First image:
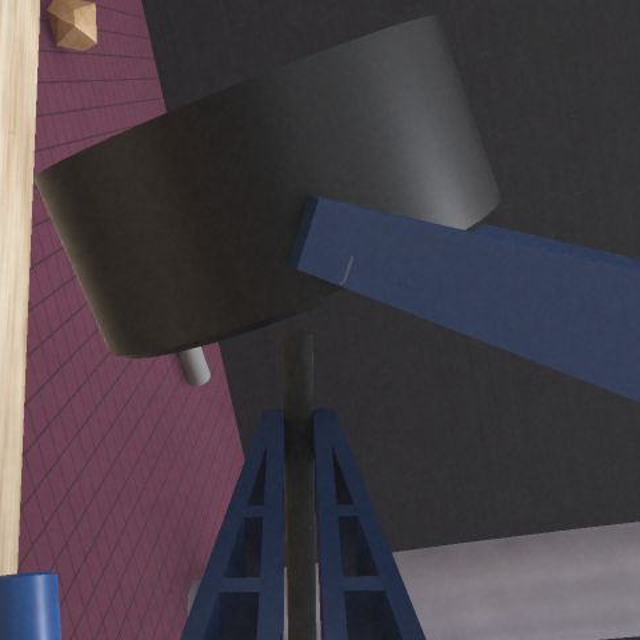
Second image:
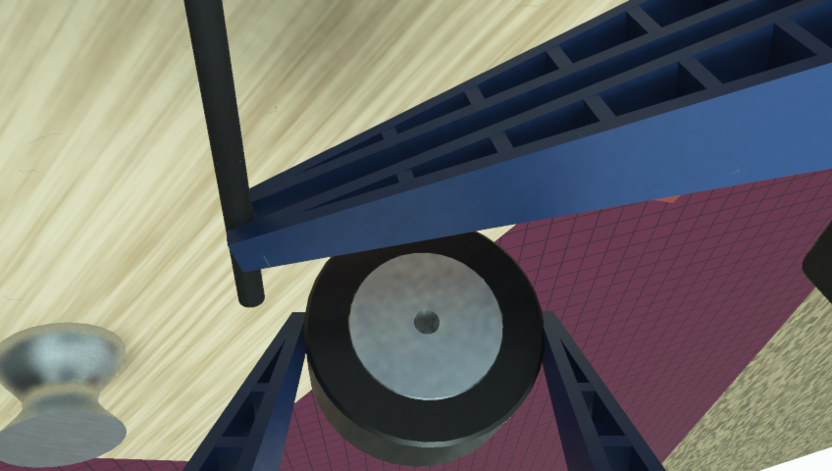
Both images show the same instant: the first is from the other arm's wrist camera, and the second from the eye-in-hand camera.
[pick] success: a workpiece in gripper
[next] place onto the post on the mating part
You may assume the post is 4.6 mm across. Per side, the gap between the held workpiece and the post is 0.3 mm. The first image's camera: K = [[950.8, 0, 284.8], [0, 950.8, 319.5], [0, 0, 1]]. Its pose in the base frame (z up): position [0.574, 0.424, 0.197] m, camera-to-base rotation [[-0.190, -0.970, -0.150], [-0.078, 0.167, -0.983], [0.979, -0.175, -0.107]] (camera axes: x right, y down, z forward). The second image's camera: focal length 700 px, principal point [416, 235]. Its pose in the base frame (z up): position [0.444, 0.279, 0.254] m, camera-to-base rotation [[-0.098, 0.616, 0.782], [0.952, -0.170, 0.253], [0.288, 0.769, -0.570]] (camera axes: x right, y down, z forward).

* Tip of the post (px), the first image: [297, 333]
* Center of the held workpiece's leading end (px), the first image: [303, 274]
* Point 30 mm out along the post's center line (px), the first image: [294, 134]
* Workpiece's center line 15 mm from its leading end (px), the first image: [256, 154]
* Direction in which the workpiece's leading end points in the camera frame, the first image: [0.36, 0.91, 0.18]
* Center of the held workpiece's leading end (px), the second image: [426, 322]
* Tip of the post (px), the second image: [251, 298]
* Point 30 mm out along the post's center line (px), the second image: [267, 397]
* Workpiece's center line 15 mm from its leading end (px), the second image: [418, 346]
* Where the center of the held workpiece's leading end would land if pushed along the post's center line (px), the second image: [430, 276]
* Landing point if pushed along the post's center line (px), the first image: [305, 382]

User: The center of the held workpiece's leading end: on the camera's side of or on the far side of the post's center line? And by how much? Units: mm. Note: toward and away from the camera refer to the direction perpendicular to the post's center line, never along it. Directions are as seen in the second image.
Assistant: Far side, 4 mm

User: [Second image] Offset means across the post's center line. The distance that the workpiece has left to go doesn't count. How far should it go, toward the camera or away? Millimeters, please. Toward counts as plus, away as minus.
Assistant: +4 mm

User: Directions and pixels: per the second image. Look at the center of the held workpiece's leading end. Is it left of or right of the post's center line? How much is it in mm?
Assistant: Right, 32 mm

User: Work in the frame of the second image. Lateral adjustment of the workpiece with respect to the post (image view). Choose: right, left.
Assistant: Left

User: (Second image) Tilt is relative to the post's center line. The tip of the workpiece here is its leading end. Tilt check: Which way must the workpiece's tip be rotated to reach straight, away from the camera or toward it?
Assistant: The tip must be rotated 20.4° away from the camera.

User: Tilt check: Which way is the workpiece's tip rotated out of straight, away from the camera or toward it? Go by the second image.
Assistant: The tip is rotated 20.4° toward the camera.

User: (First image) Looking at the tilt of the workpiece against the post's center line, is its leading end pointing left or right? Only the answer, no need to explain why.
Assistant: Right

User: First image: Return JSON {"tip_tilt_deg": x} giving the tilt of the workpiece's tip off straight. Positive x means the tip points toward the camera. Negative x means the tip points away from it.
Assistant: {"tip_tilt_deg": -1.7}

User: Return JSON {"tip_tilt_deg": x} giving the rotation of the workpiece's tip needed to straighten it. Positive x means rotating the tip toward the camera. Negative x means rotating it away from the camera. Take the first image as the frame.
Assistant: {"tip_tilt_deg": 1.7}
